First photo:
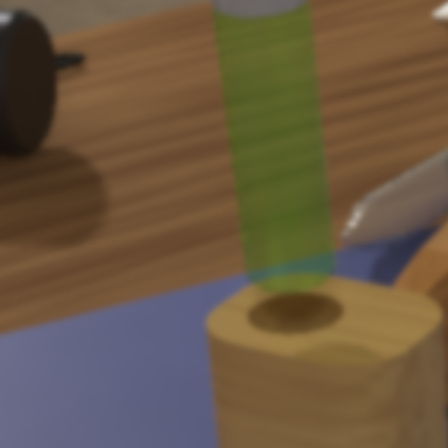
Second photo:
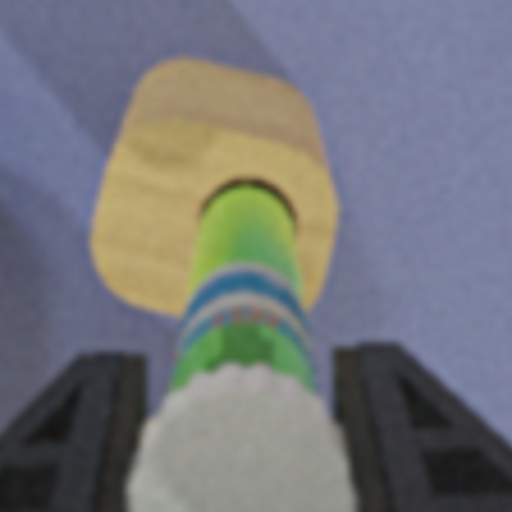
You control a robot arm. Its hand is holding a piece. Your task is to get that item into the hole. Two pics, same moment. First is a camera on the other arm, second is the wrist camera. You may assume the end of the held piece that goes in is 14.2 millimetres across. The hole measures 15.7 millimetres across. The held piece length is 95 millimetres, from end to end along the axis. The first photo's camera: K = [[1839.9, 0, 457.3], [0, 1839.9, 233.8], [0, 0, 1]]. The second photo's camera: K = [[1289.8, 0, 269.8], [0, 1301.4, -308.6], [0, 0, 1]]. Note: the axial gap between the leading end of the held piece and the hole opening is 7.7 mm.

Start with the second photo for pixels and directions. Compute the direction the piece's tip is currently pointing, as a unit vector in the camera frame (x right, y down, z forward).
[-0.01, 0.19, 0.98]
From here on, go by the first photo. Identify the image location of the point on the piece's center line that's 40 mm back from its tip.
[265, 42]
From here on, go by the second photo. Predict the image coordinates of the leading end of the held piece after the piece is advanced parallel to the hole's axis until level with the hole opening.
[245, 220]
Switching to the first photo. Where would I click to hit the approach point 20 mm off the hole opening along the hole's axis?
[286, 198]
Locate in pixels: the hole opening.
[295, 313]
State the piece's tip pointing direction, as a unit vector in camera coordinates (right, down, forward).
[0.05, 0.87, 0.49]
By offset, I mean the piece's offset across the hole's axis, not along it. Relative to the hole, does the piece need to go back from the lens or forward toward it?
Back from the lens, 1.3 mm.
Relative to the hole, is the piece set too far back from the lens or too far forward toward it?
Too far forward toward the lens, 1.3 mm.
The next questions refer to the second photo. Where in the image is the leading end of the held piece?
[246, 237]
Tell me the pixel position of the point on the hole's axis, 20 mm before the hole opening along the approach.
[248, 276]
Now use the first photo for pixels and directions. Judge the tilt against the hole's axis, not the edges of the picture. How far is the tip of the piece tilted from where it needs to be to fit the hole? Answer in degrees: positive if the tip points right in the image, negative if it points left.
+2°
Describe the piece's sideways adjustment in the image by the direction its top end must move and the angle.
Right, 2°
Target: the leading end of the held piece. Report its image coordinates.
[291, 273]
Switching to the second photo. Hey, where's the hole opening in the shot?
[247, 229]
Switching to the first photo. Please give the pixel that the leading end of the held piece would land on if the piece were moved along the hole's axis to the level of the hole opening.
[294, 316]
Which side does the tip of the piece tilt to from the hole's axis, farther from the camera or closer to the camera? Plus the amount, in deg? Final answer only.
farther, 6°
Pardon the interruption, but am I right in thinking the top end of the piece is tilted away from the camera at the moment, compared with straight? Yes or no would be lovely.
No
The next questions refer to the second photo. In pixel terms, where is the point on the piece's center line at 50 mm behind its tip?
[244, 338]
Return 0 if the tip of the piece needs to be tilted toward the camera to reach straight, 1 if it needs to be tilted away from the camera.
0
